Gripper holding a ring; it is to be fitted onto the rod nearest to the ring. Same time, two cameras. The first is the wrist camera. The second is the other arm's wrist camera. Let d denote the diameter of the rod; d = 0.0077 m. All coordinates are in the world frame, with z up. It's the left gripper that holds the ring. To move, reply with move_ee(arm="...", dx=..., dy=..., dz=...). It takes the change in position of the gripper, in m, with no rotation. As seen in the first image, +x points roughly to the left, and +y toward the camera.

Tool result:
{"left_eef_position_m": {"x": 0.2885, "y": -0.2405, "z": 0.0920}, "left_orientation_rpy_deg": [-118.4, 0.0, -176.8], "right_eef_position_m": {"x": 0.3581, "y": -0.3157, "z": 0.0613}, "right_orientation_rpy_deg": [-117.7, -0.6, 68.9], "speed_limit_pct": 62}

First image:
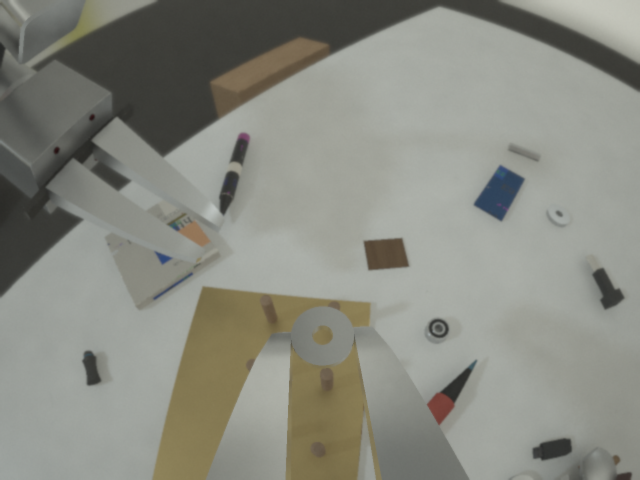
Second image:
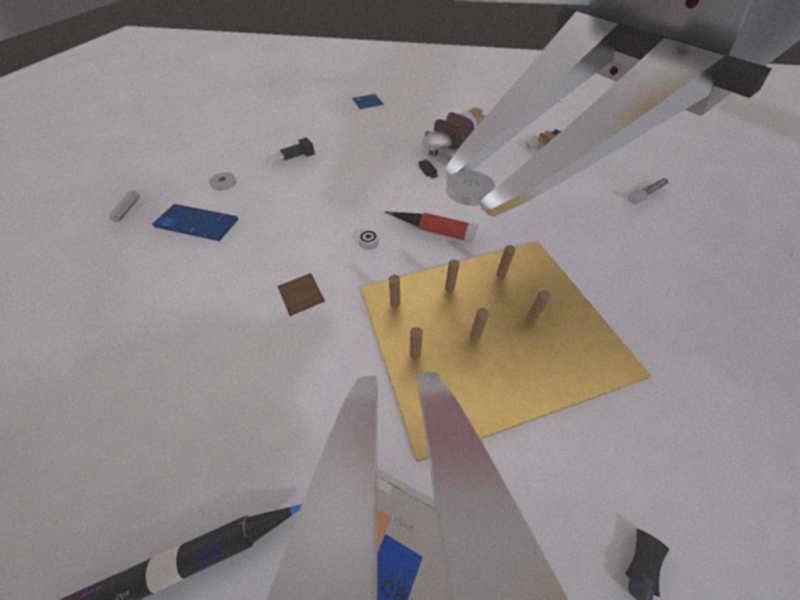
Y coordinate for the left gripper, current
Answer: -0.2405 m
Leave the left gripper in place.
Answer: move_ee(arm="left", dx=0.0000, dy=0.0000, dz=0.0000)
